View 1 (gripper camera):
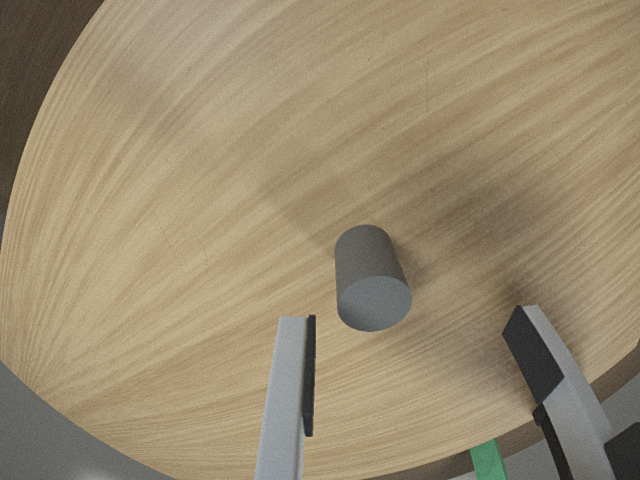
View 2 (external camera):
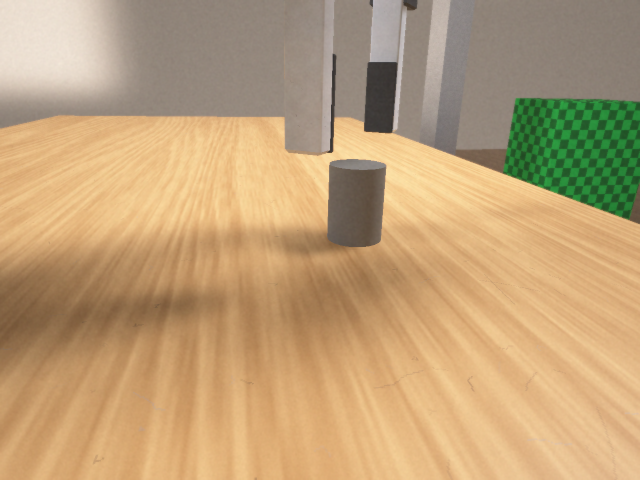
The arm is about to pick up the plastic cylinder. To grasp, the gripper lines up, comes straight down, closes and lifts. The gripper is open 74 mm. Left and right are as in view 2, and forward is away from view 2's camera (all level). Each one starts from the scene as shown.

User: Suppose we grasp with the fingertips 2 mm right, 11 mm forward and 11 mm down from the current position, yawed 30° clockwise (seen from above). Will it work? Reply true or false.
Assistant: false

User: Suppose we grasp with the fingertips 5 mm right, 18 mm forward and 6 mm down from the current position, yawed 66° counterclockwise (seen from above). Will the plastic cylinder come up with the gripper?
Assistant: No

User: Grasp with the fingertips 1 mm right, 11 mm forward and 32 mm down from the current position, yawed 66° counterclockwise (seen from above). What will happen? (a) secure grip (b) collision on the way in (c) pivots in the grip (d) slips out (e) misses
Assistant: a
